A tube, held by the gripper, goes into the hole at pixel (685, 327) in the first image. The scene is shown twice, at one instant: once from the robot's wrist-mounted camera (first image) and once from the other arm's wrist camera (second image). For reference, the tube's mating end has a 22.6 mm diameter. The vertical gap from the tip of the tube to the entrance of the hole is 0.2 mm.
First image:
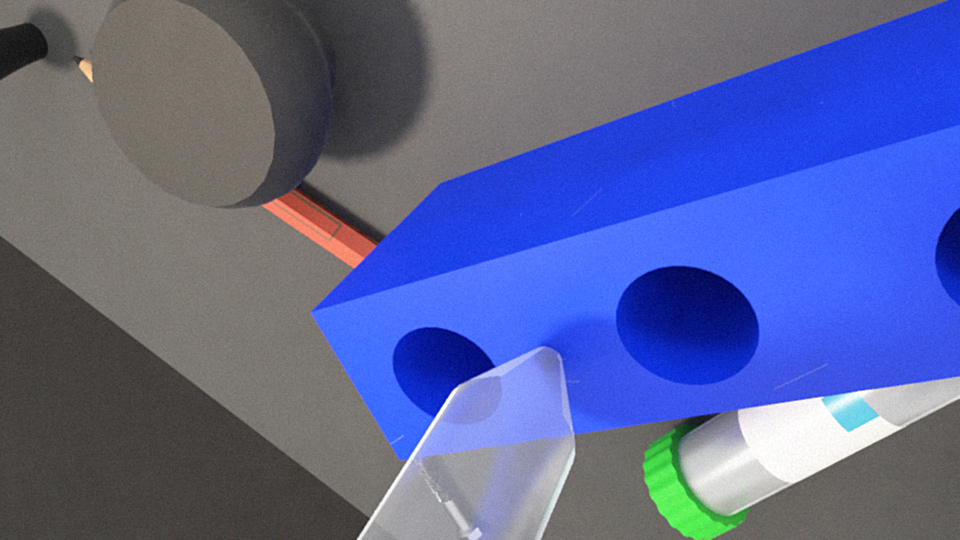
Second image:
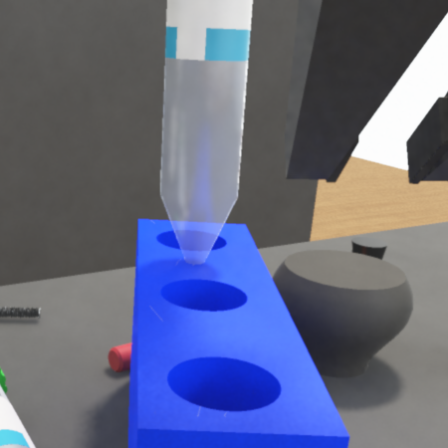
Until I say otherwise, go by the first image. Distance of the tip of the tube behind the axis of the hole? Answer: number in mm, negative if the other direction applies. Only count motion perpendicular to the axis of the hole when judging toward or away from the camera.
+18

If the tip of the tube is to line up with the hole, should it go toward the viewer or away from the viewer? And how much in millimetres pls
toward, 18 mm

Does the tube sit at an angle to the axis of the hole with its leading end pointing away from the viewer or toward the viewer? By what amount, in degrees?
toward, 2°

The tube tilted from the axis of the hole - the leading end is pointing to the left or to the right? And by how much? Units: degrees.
0°
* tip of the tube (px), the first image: (547, 359)
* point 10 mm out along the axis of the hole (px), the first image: (674, 362)
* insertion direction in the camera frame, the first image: [0.37, -0.49, 0.79]
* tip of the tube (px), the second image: (195, 261)
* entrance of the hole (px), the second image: (203, 294)
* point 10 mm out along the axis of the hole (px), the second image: (207, 259)
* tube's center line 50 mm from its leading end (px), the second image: (204, 90)
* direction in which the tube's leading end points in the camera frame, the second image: [-0.04, 0.94, 0.33]
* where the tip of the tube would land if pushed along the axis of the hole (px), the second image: (194, 262)
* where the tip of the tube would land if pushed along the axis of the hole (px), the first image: (547, 358)

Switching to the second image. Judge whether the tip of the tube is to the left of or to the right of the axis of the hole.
left

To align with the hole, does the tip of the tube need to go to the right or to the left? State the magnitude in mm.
right, 3 mm
